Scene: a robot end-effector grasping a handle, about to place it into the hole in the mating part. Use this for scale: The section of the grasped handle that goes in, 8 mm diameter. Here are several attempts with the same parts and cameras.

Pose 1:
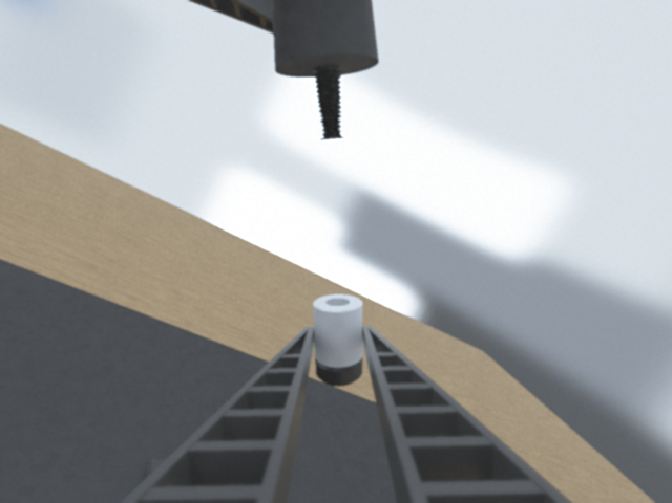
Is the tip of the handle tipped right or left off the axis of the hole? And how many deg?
3° right
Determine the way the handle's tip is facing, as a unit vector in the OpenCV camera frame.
[0.08, 0.92, 0.38]

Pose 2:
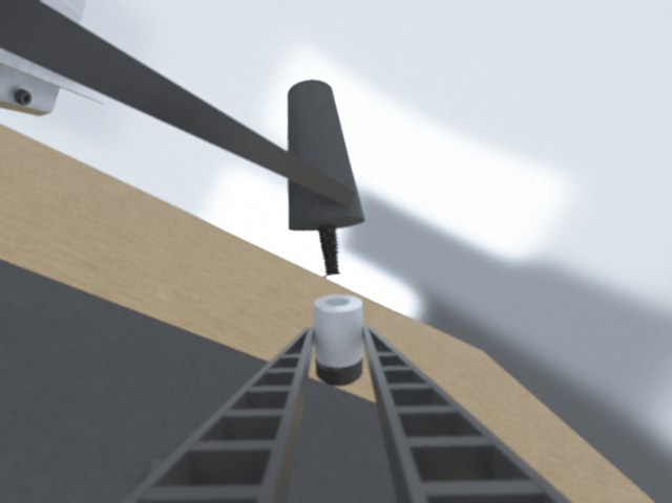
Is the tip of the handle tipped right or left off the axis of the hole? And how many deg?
6° right
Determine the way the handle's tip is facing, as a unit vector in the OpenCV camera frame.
[0.12, 0.99, -0.06]

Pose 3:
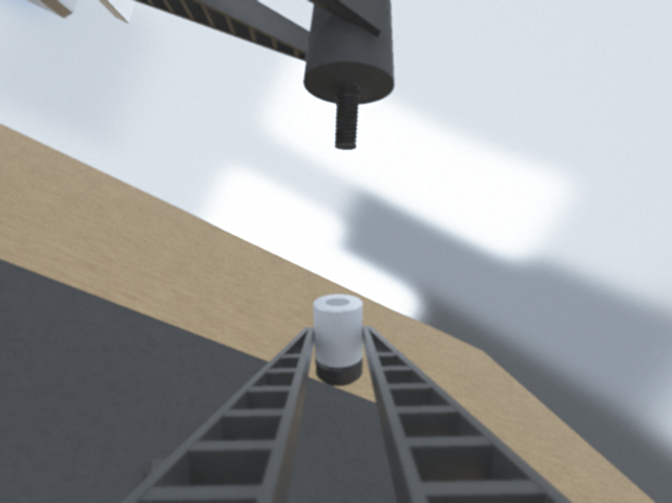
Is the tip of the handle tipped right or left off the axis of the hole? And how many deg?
4° left
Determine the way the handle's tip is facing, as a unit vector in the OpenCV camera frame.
[-0.05, 0.99, 0.10]

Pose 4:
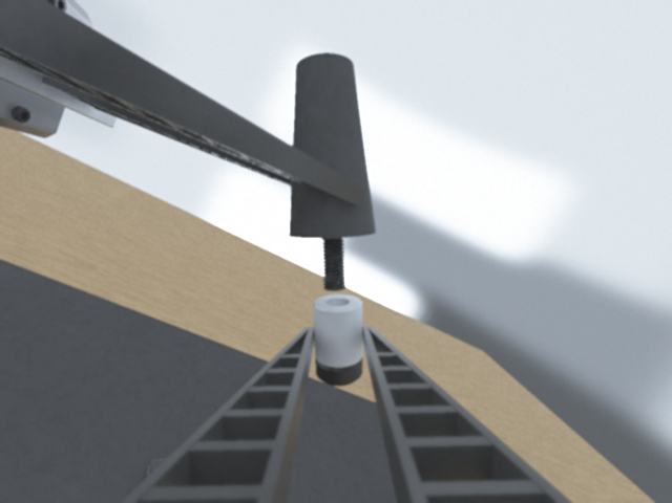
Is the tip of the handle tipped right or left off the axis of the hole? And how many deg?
1° right
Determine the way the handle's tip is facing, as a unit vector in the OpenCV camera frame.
[0.04, 0.99, 0.16]

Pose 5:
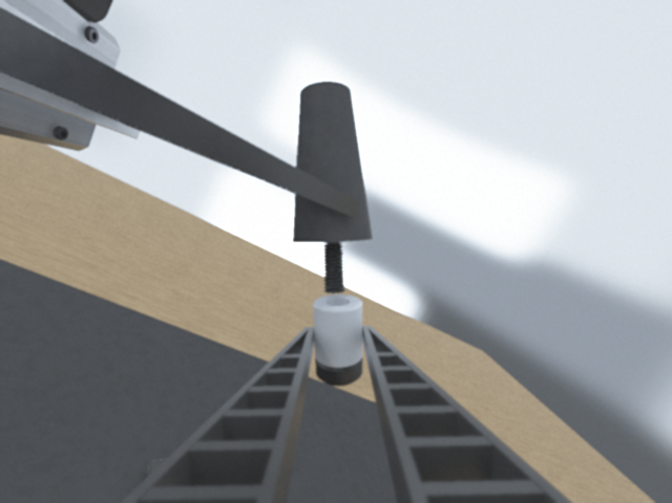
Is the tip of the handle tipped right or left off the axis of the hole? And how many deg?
1° right
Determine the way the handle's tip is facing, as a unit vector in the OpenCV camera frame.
[0.05, 1.00, 0.09]

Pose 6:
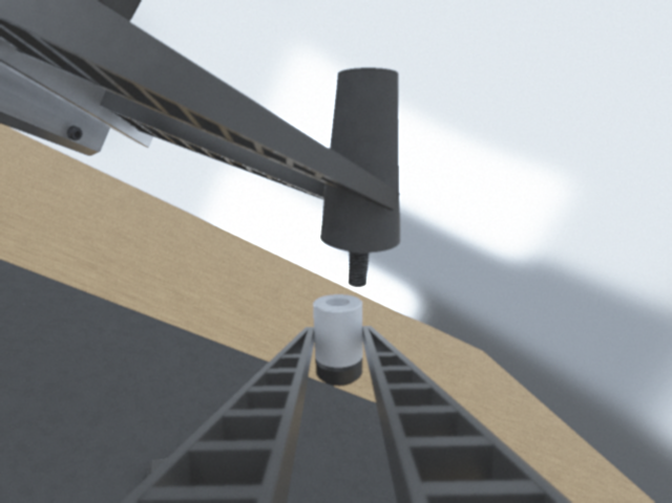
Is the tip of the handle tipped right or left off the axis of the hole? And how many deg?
2° left
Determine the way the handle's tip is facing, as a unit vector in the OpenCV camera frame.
[-0.01, 0.92, 0.38]

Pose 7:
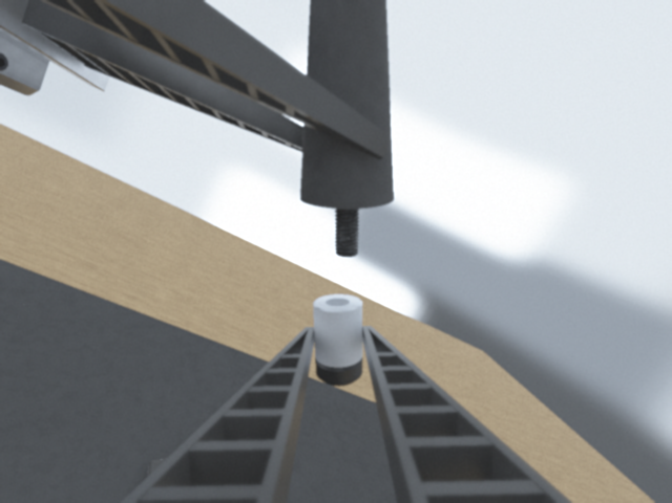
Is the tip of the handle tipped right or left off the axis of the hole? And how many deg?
1° left
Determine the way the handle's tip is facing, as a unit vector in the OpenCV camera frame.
[0.01, 0.92, 0.39]

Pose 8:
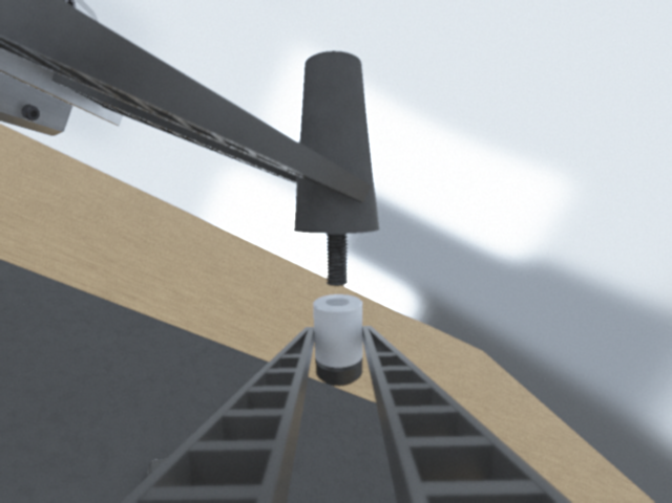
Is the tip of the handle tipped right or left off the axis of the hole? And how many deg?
0°
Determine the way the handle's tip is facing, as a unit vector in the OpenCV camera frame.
[0.02, 0.99, 0.17]
